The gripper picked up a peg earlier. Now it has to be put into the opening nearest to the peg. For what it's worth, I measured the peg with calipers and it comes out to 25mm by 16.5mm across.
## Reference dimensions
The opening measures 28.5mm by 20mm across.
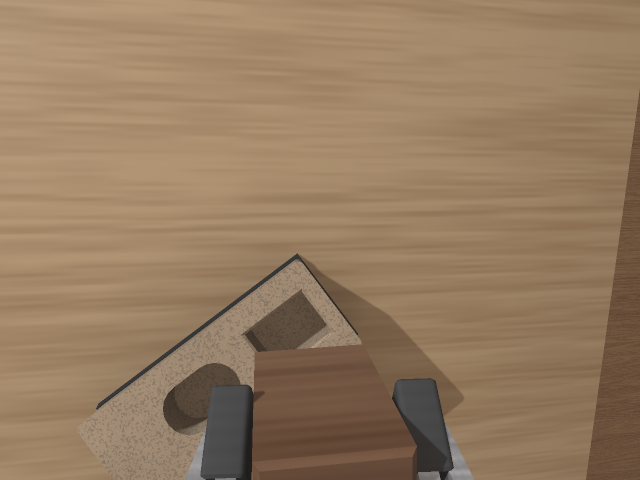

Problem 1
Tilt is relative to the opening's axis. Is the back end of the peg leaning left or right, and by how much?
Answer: Right, 4°
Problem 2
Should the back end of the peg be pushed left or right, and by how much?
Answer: Left, 4°
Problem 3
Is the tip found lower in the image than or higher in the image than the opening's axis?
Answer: Higher
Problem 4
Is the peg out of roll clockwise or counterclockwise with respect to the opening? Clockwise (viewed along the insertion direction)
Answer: Clockwise
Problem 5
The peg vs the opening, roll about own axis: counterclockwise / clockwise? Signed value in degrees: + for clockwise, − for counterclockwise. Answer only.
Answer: 34
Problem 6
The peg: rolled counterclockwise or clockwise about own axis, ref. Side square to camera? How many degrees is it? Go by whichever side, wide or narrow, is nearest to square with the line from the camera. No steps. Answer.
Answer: 9 deg clockwise
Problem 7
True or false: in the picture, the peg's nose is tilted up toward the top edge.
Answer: True
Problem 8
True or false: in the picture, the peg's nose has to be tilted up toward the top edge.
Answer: False
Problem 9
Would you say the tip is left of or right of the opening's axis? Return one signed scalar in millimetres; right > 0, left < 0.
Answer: 5.8
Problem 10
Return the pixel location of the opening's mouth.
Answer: (288, 333)
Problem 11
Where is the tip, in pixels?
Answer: (310, 379)
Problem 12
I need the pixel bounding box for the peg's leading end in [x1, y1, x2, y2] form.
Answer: [259, 346, 359, 411]
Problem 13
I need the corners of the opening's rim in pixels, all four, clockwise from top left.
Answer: (244, 335), (301, 291), (331, 331), (274, 375)
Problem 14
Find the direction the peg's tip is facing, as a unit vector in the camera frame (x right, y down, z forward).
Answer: [-0.10, -0.18, 0.98]
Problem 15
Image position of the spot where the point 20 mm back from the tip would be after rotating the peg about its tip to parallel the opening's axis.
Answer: (314, 409)
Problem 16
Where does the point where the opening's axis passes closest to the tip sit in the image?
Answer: (285, 397)
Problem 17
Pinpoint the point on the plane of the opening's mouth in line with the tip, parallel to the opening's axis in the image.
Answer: (303, 322)
